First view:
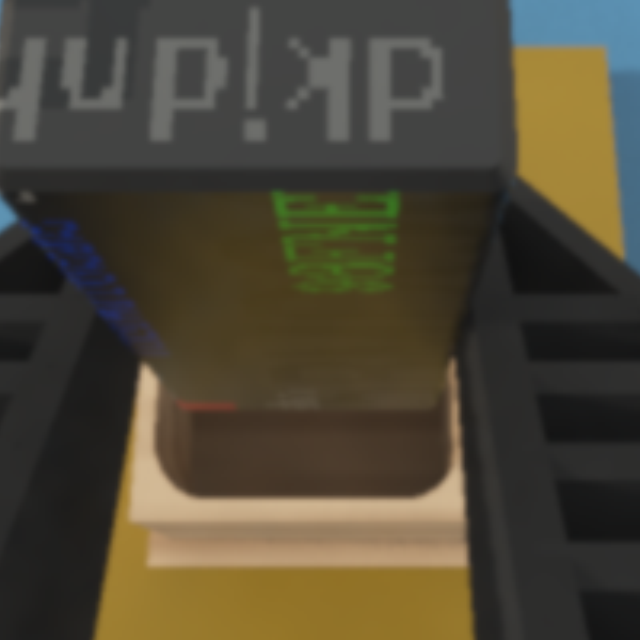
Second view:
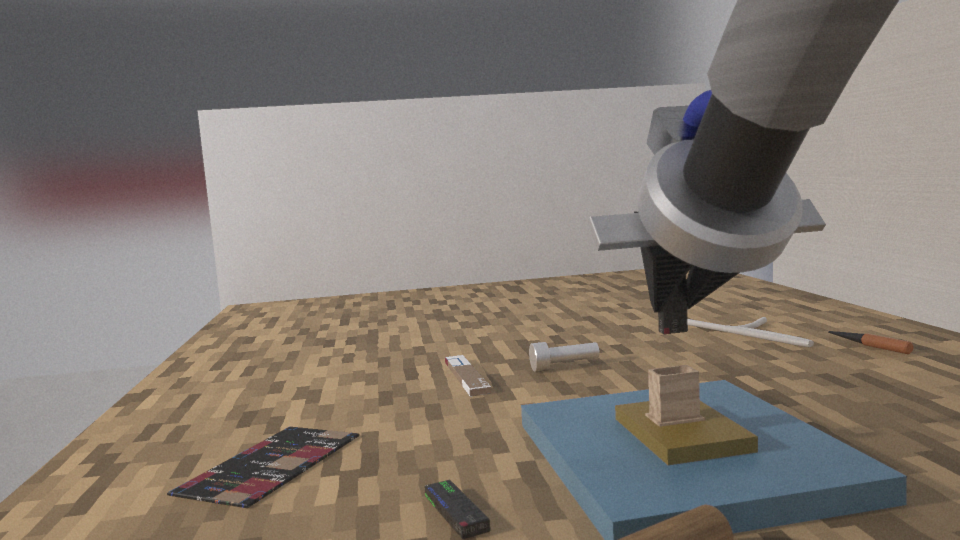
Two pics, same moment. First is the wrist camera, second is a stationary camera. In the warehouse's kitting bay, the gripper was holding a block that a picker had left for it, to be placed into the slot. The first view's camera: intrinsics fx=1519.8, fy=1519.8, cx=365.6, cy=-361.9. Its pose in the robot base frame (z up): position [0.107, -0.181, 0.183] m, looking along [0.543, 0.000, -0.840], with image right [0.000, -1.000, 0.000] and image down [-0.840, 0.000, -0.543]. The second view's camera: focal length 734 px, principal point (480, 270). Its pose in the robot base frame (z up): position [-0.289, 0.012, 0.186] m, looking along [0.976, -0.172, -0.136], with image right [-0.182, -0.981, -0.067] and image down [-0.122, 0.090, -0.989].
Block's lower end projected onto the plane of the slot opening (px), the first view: (319, 391)
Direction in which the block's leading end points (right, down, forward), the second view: [0.07, 0.99, 0.14]
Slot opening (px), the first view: (307, 392)
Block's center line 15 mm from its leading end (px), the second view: (672, 308)
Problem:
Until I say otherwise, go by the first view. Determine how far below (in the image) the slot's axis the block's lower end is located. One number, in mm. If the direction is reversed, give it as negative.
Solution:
0.0
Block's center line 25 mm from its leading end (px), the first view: (293, 263)
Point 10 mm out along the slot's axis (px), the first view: (303, 373)
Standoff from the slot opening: 24.0 mm
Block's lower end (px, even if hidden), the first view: (309, 342)
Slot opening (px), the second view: (673, 370)
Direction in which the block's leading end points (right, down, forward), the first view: [0.00, 0.54, 0.84]
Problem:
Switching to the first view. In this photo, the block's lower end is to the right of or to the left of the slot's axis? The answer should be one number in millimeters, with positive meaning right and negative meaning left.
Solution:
+0.9
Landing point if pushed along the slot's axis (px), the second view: (674, 370)
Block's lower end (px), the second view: (673, 332)
